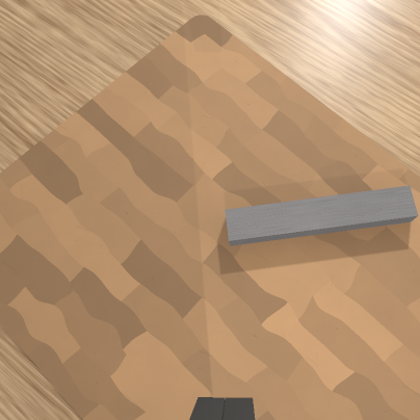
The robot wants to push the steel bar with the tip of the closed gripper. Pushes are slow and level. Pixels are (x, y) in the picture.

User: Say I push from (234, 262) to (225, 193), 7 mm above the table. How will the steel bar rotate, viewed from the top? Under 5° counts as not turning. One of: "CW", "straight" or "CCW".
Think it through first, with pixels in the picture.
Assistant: In the picture, it goes mostly up.
The center of mass is at (319, 215).
The push's line passes left of the center of mass.
Pushing up, left of the center of mass, turns it clockwise.
Answer: CW
